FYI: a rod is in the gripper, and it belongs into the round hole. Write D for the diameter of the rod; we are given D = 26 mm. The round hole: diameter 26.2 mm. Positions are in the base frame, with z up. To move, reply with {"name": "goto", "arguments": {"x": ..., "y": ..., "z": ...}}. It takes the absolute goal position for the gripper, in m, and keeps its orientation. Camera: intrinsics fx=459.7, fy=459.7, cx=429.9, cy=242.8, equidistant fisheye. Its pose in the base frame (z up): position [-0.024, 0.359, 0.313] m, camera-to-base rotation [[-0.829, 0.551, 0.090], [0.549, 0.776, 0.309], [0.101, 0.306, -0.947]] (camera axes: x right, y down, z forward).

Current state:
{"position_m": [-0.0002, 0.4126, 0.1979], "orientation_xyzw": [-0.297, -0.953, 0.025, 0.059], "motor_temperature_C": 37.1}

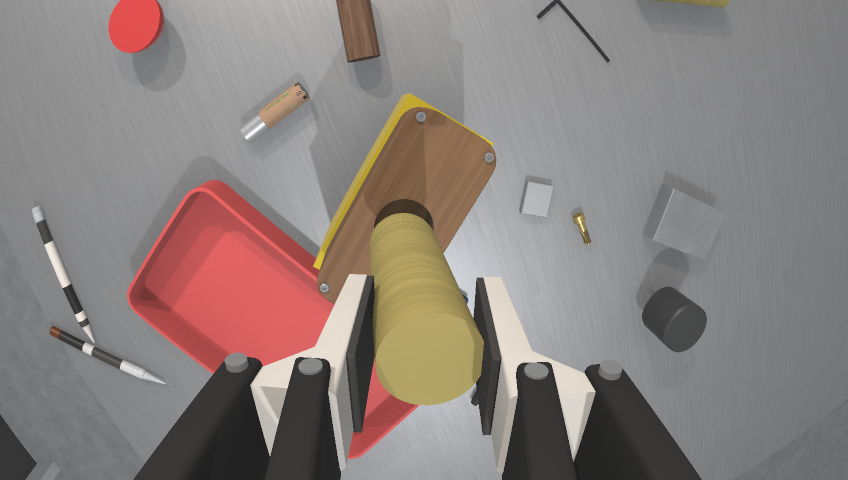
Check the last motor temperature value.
37.1 C
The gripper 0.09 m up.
{"name": "goto", "arguments": {"x": -0.0002, "y": 0.4126, "z": 0.2879}}
